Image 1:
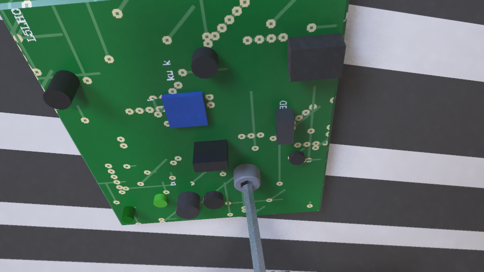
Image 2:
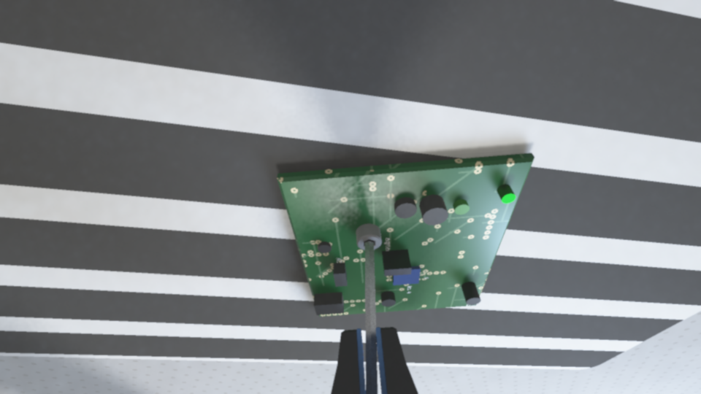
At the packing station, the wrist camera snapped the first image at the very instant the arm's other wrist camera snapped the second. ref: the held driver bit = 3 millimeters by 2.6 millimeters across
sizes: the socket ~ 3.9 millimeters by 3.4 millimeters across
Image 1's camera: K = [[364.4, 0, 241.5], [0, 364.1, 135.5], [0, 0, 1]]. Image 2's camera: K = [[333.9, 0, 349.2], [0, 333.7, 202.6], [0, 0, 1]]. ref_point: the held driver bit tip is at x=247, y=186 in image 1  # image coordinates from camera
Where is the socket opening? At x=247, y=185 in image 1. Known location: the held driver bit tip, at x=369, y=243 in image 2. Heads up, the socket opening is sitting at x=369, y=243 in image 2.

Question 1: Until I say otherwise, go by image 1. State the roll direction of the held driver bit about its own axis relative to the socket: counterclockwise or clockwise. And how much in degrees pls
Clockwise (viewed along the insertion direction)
Can't tell exactly from this view: somewhere between 12° clockwise and 23° counterclockwise. A closer look or another angle would help.

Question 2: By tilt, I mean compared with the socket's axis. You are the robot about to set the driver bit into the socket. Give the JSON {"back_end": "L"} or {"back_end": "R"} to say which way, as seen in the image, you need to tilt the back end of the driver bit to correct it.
{"back_end": "L"}

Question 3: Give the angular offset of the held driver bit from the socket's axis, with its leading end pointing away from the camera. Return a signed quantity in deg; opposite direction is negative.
4

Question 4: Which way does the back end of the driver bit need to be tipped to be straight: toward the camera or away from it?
The back end needs to be tipped away from the camera.
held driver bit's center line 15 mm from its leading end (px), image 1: x=254, y=232
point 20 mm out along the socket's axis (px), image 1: x=251, y=252
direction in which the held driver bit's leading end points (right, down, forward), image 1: [-0.10, -0.65, 0.76]
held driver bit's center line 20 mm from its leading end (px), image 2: x=370, y=308
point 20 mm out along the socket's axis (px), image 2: x=375, y=305
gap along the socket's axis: 0.3 mm
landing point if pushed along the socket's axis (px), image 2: x=369, y=242
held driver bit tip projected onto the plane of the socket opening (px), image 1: x=247, y=186
